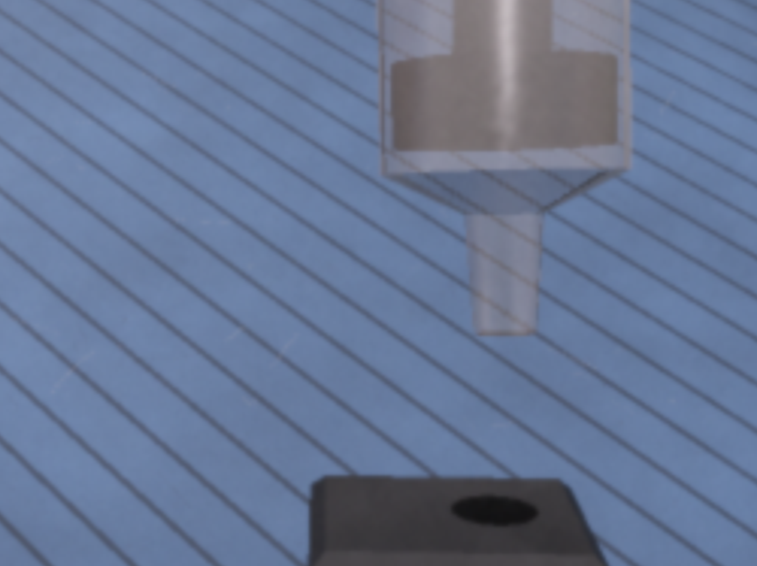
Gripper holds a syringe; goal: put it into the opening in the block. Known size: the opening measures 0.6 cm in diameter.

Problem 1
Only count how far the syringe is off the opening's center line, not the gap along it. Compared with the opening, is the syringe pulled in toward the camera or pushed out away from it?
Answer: Pushed out
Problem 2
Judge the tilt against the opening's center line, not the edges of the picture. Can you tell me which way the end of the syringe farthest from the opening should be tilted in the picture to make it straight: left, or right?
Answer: Right
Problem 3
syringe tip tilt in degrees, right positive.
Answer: 3
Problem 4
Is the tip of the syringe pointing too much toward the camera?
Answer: Yes
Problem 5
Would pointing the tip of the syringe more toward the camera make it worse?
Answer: Yes
